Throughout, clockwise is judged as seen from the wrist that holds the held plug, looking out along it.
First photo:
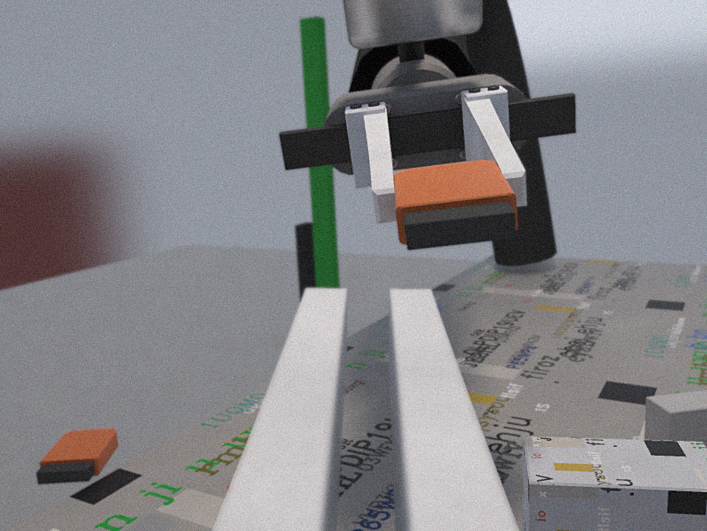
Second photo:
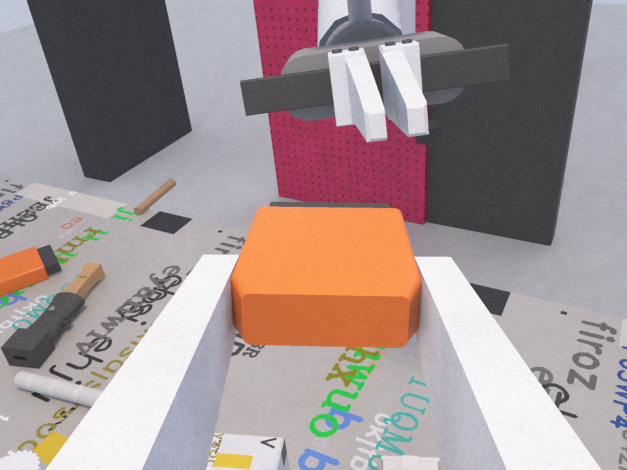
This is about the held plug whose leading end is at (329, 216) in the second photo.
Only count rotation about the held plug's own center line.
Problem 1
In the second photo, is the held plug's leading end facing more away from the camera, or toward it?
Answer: away
